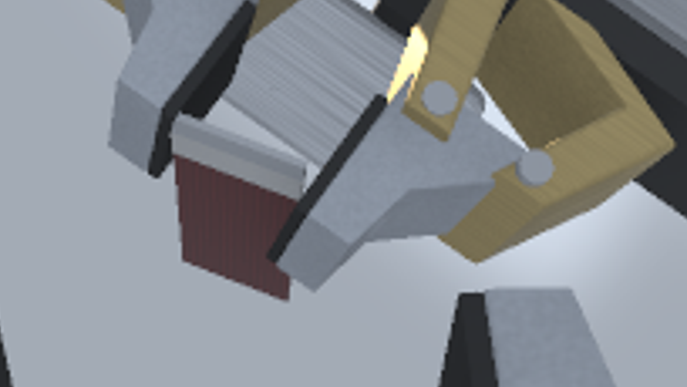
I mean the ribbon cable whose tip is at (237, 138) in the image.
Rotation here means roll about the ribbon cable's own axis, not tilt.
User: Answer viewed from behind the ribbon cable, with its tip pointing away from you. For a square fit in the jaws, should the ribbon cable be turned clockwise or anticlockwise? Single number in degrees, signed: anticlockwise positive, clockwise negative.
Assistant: 11.5

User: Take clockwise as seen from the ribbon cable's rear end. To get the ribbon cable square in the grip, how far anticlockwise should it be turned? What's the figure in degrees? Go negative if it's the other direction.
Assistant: 11.5

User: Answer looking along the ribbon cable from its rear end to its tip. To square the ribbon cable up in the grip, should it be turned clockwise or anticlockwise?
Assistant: Anticlockwise
